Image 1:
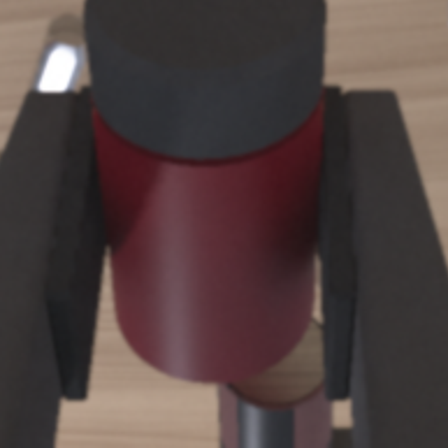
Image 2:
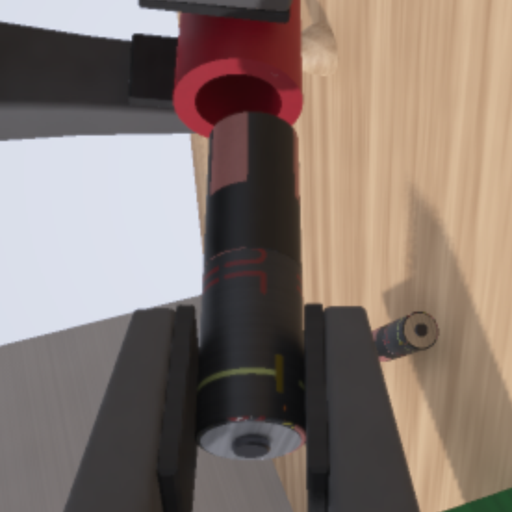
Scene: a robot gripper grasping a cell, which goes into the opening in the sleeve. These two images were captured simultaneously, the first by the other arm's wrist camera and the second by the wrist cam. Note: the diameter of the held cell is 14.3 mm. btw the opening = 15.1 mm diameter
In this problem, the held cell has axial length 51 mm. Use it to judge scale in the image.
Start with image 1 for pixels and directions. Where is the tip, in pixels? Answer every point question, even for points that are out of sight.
[275, 353]

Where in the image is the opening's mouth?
[214, 293]

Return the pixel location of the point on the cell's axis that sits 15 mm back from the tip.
[275, 426]

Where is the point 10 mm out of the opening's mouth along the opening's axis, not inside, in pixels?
[216, 349]

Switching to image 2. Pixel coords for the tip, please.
[253, 139]

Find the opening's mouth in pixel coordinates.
[238, 103]

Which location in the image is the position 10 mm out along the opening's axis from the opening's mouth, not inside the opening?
[237, 148]

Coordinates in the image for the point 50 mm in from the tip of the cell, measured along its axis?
[250, 441]

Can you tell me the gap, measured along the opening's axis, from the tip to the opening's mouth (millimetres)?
13 mm

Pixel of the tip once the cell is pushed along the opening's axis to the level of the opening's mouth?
[254, 78]

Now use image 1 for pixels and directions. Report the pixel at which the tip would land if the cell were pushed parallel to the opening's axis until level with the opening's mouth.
[276, 280]

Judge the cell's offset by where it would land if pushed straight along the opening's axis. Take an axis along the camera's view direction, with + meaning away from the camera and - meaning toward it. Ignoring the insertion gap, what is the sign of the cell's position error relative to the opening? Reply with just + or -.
+

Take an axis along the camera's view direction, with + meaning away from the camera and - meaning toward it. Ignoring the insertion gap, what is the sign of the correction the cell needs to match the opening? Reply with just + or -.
-

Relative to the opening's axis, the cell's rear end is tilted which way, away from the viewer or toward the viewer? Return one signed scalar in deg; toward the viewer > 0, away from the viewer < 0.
0
